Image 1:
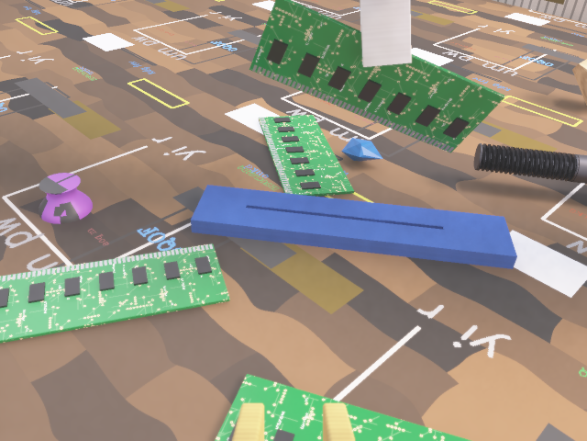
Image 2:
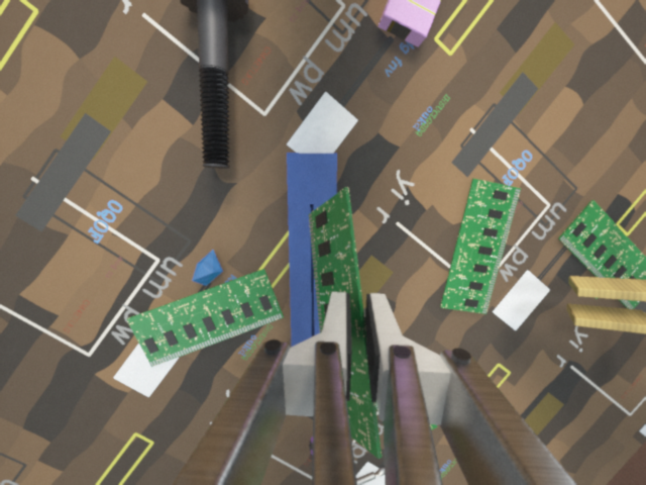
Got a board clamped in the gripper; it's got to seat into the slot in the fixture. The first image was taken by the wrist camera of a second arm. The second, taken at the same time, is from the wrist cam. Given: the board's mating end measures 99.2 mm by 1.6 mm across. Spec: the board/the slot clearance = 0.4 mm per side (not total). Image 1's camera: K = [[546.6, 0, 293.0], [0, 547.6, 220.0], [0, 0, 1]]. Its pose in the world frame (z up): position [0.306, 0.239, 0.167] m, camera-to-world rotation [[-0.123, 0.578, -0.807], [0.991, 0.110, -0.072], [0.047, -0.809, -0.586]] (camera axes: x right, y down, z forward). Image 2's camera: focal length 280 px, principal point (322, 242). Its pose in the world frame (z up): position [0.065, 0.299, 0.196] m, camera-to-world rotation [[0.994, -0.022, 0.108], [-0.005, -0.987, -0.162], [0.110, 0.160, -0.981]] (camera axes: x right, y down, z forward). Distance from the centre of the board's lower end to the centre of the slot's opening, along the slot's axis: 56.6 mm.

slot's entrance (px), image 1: (343, 216)
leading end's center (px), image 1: (353, 111)
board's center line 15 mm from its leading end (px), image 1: (368, 89)
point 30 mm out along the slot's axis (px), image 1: (349, 165)
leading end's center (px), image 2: (318, 310)
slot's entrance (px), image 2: (312, 276)
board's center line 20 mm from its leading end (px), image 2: (338, 310)
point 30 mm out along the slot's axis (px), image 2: (316, 290)
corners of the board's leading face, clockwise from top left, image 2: (308, 219), (311, 219), (330, 411), (327, 412)
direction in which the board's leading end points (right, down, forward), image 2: [-0.43, 0.20, 0.88]
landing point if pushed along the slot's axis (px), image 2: (311, 277)
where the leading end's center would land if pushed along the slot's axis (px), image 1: (341, 215)
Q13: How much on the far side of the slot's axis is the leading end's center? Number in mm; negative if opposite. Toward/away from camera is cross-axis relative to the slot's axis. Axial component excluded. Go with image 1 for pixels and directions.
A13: 1.0
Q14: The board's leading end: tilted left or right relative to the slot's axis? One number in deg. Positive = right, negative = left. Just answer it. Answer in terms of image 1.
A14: -20
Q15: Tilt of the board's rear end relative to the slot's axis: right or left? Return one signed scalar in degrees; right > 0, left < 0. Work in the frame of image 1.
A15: 20
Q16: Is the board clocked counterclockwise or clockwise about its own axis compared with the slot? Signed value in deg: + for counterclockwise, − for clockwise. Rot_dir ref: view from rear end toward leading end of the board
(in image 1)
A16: 0
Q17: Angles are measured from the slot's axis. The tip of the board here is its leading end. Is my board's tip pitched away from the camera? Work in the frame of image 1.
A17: Yes.
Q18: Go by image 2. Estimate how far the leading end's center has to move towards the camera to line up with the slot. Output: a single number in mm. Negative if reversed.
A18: 0.9
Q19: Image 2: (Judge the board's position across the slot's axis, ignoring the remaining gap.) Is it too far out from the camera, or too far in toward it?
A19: Too far out from the camera, 0.9 mm.
